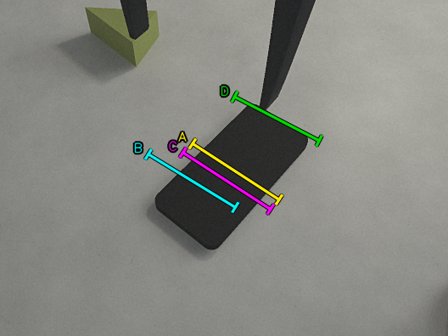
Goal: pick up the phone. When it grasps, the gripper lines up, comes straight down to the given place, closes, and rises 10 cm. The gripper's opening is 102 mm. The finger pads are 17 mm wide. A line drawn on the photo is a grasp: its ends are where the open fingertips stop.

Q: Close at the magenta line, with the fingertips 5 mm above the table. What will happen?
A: It's held firmly, and lifts cleanly.
